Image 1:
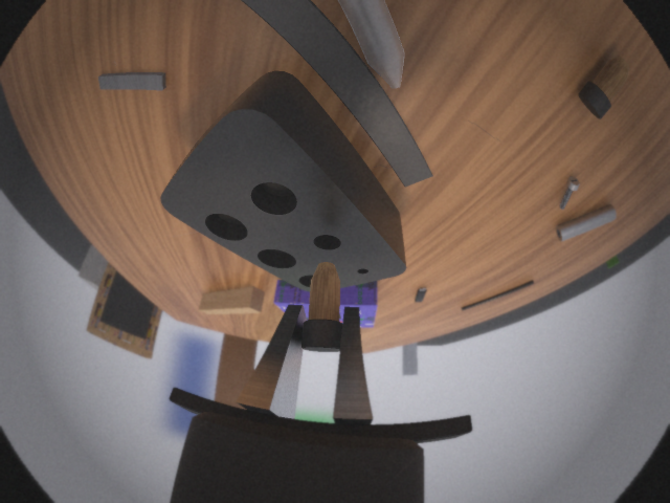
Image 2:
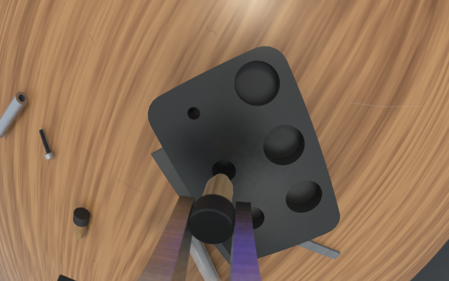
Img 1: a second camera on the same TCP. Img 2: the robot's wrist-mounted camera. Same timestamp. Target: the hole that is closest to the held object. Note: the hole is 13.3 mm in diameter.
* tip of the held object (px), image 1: [326, 266]
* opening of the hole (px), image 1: [327, 242]
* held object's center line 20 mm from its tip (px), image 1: [324, 308]
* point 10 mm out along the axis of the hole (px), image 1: [325, 261]
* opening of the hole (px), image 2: [223, 171]
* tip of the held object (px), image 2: [221, 180]
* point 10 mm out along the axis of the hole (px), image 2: [222, 179]
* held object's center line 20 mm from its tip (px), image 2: [216, 202]
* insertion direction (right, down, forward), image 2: [0.06, -0.31, 0.95]
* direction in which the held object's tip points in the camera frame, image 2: [0.09, -0.31, 0.95]
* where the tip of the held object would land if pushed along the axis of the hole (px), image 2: [223, 170]
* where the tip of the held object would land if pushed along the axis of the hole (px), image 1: [328, 243]

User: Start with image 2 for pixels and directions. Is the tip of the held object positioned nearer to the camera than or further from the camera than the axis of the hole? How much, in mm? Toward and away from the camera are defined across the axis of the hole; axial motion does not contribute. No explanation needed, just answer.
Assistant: 0.6 mm nearer

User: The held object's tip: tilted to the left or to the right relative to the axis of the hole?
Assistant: right

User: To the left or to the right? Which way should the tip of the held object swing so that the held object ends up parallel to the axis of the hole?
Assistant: left

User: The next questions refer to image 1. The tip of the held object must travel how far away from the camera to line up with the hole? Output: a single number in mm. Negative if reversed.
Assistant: -0.5
